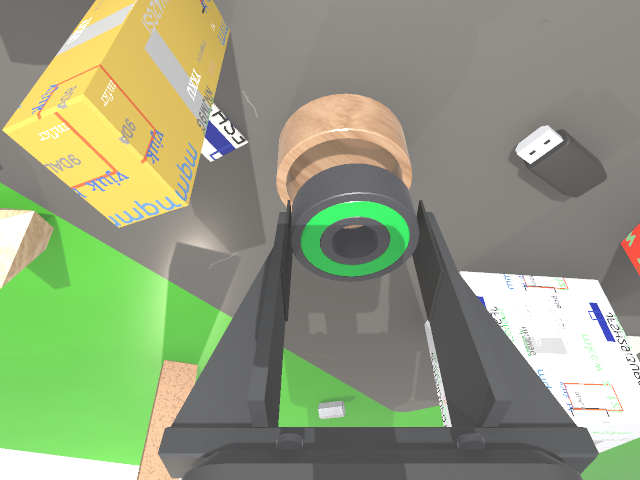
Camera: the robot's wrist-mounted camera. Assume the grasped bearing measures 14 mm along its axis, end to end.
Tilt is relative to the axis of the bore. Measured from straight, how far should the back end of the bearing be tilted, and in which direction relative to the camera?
4.8°, away from the camera
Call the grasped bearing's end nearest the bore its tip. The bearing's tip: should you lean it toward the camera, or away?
toward
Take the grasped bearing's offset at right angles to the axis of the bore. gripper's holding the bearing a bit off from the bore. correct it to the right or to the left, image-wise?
to the left
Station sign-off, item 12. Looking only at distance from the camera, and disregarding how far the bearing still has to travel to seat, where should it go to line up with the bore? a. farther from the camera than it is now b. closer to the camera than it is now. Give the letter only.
b
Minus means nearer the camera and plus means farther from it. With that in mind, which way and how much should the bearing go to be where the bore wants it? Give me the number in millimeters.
-1 mm
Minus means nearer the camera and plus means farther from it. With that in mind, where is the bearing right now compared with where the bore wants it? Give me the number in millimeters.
+1 mm
